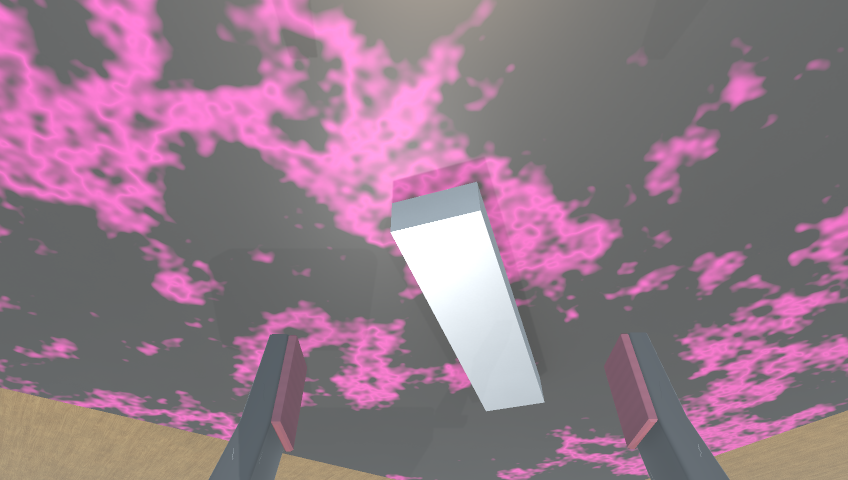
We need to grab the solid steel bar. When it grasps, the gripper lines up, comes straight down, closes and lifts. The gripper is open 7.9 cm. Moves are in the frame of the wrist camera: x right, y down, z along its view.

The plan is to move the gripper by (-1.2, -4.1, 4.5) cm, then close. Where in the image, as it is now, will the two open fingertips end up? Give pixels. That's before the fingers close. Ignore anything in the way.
(300, 203) and (528, 202)

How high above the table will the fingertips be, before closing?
0.6 cm

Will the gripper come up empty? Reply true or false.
true

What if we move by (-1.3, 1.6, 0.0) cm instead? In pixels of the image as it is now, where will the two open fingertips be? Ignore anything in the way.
(252, 413) and (561, 411)

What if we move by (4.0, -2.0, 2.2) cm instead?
(455, 266) and (717, 266)
